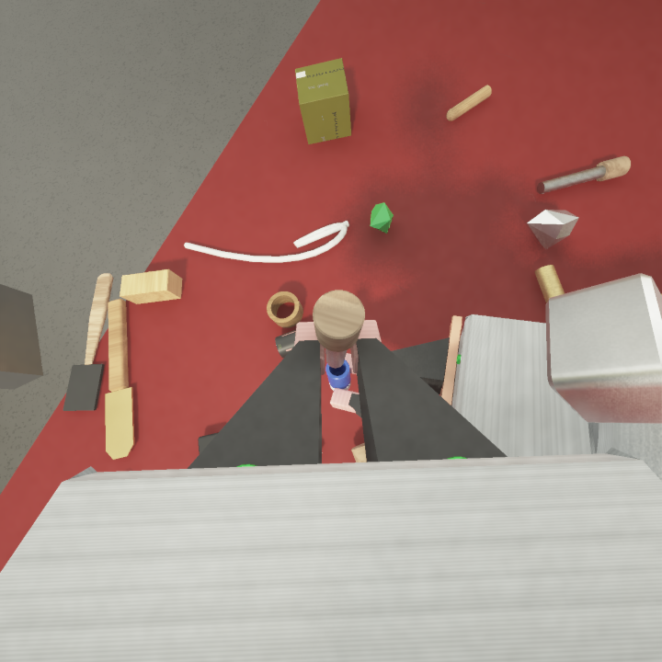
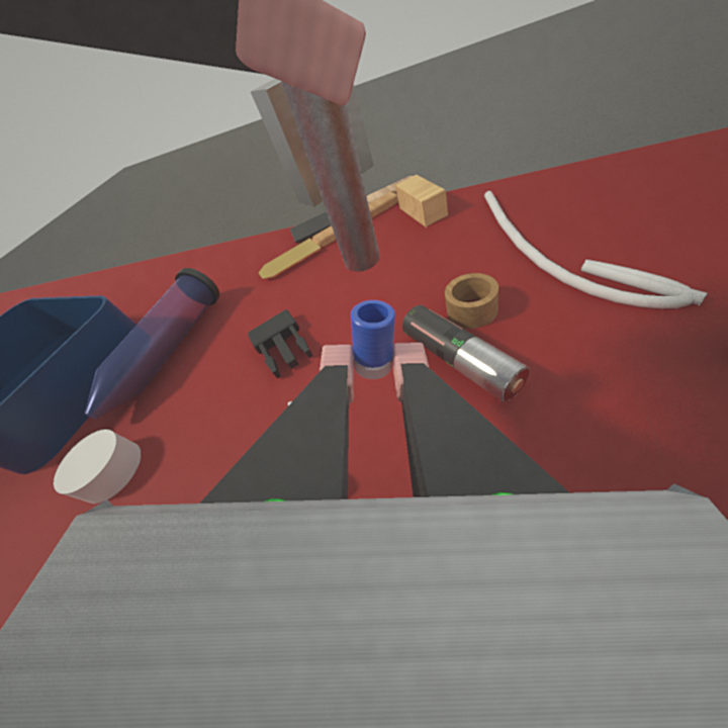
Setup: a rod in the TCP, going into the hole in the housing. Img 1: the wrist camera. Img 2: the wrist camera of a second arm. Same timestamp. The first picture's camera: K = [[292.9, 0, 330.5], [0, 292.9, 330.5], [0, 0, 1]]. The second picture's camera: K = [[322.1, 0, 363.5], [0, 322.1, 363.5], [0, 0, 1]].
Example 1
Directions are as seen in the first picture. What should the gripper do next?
Swing the rod's rear end 3° left and 15° farther from the camera, pivoting on its tip. Shift the rod 3 mm farther from the camera. Then push it straight in.
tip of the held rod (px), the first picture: (335, 358)
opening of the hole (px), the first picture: (337, 367)
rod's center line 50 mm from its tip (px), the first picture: (337, 330)
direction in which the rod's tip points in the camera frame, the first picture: [0.00, 0.28, 0.96]
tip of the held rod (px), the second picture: (362, 259)
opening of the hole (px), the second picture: (373, 312)
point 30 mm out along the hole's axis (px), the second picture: (373, 210)
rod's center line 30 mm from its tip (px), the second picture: (324, 126)
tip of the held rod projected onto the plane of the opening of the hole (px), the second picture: (363, 315)
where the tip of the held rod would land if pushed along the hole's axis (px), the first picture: (338, 373)

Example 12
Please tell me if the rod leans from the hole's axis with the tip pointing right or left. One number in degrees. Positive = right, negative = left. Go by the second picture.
12

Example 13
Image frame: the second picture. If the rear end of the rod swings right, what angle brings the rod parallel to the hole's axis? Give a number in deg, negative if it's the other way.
12

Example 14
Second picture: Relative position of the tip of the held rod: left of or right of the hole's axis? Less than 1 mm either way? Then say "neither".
left

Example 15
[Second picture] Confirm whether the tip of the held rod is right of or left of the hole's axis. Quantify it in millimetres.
left, 3 mm
